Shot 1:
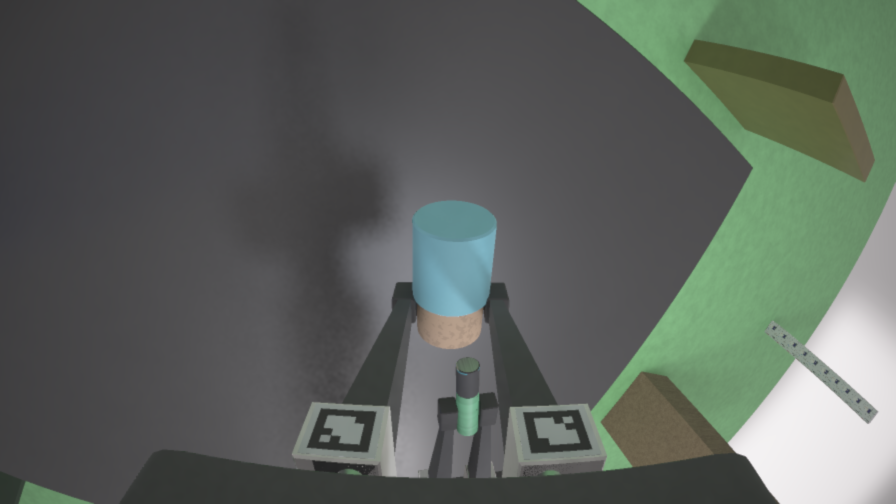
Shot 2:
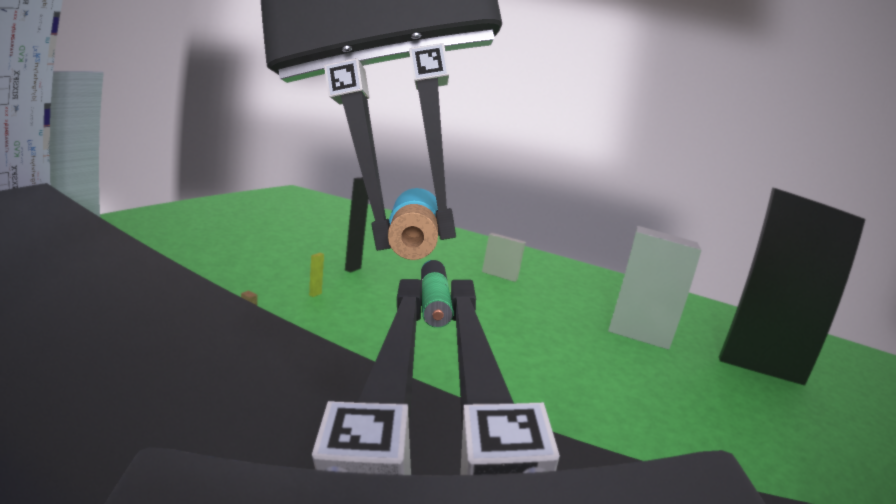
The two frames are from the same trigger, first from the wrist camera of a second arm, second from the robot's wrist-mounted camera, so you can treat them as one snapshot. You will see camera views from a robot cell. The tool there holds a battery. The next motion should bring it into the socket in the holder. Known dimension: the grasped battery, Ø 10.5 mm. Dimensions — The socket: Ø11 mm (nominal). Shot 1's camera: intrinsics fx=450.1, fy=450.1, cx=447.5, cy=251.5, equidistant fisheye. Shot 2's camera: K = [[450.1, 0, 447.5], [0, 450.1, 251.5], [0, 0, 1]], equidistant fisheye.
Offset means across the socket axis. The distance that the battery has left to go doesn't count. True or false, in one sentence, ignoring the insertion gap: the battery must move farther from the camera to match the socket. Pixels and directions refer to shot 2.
False, it must not move farther from the camera.
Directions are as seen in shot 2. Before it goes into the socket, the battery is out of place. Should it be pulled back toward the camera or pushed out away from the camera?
Pulled back
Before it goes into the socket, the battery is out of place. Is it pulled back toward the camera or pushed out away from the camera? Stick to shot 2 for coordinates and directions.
Pushed out
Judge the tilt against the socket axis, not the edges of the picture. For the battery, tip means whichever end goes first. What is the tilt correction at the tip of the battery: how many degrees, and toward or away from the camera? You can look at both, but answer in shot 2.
5° toward the camera
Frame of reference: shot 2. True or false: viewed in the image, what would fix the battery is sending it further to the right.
False
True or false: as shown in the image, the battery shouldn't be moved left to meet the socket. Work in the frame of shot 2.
False
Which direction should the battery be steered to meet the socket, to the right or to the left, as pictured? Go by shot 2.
It should be steered to the left.
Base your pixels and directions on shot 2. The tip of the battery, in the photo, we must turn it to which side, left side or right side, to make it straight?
right
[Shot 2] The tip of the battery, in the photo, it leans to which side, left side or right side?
left
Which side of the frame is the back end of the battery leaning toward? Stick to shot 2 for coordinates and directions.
Right
